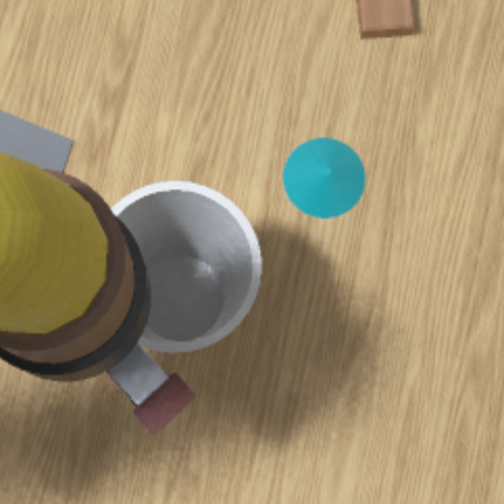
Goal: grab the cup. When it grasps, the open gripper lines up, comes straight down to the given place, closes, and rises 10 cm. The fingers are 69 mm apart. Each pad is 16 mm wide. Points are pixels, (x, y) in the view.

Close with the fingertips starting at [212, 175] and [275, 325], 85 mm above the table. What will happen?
It slips out as the fingers close.
